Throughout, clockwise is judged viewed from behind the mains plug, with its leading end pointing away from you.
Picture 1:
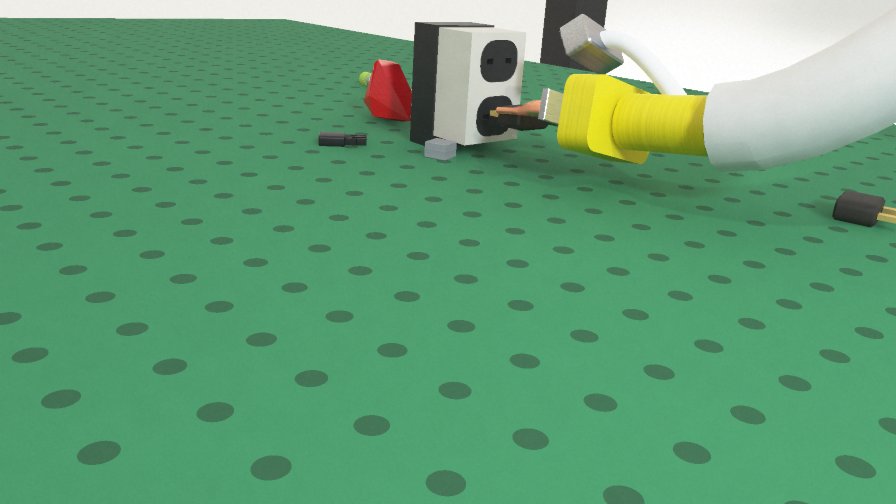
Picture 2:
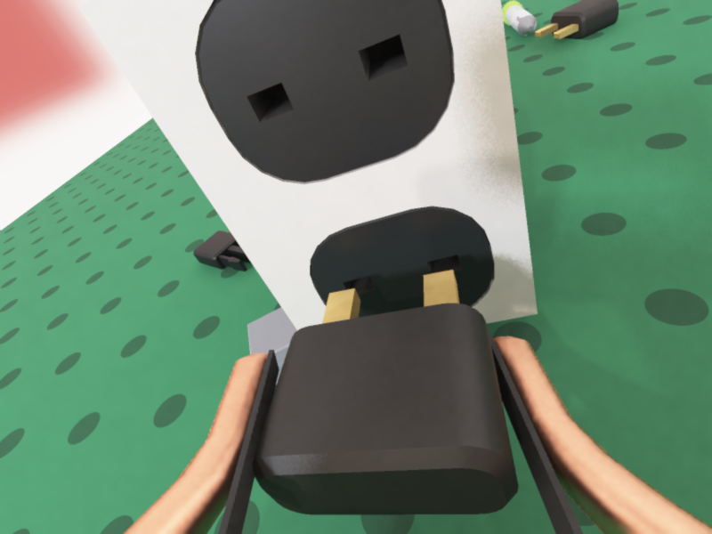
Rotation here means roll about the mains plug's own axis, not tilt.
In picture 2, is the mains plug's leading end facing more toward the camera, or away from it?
away
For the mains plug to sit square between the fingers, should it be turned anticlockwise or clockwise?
clockwise
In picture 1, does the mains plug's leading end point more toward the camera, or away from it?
away
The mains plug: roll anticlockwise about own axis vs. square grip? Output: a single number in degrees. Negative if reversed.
15
